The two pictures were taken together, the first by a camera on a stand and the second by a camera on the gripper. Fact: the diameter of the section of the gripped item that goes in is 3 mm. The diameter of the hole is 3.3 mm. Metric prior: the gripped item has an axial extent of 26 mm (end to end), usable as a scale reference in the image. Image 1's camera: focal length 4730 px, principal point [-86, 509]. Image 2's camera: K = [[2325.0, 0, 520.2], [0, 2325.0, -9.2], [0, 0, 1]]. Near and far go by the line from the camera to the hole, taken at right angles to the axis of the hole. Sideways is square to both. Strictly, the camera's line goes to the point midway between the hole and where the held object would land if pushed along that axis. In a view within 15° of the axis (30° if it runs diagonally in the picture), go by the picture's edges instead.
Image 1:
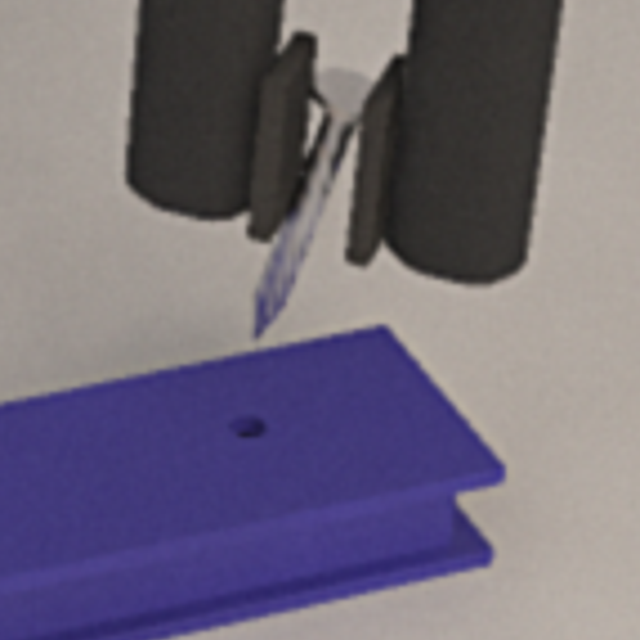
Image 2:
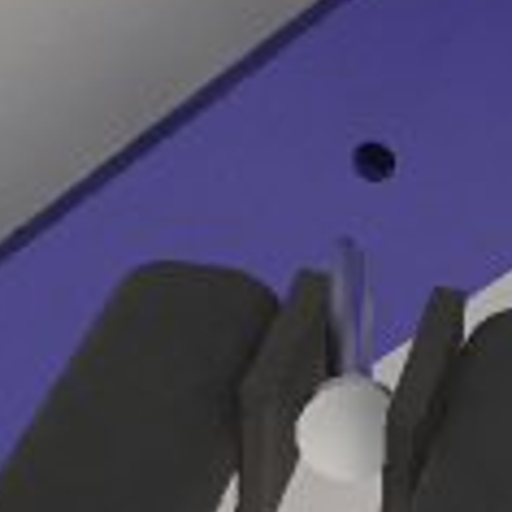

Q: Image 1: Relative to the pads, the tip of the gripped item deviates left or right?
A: left
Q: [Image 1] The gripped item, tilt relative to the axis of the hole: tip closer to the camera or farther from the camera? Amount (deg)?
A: farther, 1°
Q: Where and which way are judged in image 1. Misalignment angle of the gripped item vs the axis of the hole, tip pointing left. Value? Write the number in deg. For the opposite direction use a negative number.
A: 13
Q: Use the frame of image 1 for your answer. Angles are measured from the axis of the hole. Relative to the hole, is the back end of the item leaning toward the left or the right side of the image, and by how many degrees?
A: Toward the right side, 13 degrees
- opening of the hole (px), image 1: [247, 427]
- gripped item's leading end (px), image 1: [254, 338]
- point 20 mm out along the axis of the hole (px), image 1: [267, 236]
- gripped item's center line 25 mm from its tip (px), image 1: [345, 105]
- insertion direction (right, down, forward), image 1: [-0.04, 0.80, 0.60]
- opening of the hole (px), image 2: [373, 161]
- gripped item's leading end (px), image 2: [345, 238]
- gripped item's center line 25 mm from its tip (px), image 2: [351, 420]
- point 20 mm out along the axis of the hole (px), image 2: [313, 293]
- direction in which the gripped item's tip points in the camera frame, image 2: [-0.09, -0.33, 0.94]
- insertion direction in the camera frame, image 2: [0.14, -0.36, 0.92]
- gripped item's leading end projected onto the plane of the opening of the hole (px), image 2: [373, 175]
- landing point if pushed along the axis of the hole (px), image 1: [244, 433]
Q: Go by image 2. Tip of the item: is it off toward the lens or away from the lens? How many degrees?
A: Away from the lens, 7°
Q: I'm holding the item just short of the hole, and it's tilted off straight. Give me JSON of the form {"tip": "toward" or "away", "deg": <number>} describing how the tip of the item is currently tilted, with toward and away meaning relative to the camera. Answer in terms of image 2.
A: {"tip": "away", "deg": 7}
